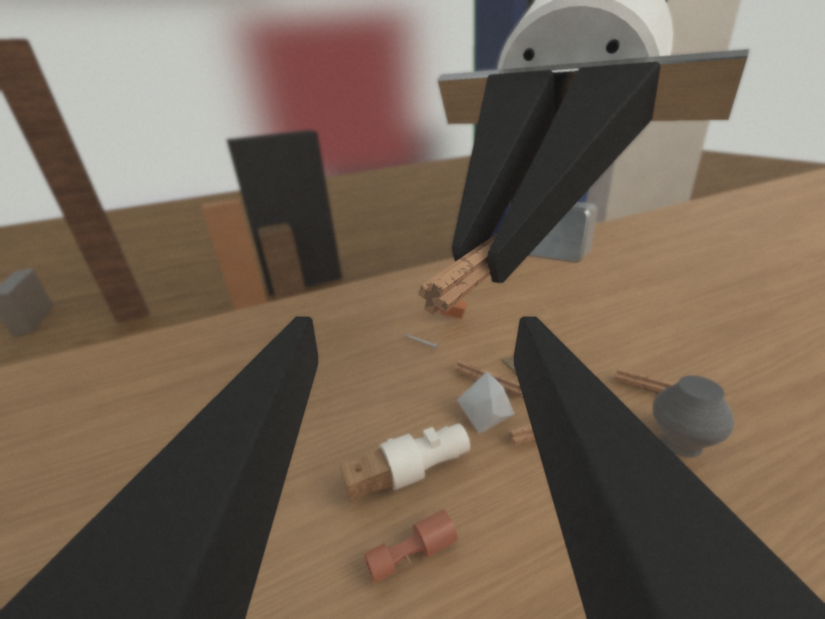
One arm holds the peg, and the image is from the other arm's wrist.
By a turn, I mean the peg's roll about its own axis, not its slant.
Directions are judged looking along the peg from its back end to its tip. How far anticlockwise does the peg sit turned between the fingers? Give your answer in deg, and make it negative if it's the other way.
+23

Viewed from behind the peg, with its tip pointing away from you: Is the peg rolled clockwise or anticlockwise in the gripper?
Anticlockwise

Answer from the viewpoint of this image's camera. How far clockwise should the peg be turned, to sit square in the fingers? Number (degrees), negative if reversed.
-23

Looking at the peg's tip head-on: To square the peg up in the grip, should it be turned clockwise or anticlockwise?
Anticlockwise
